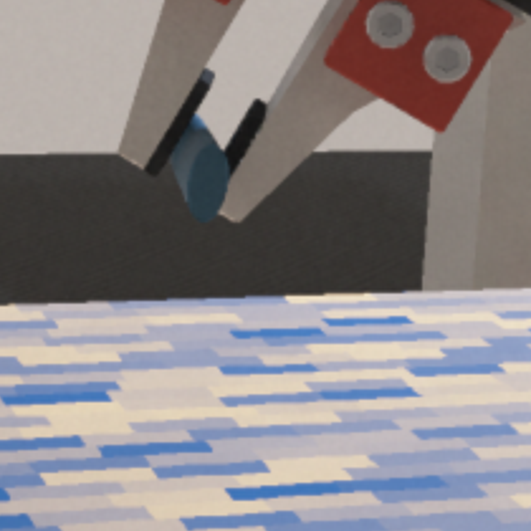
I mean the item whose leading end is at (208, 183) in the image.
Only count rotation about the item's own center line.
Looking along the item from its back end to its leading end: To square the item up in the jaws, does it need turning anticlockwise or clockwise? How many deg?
21.8° anticlockwise
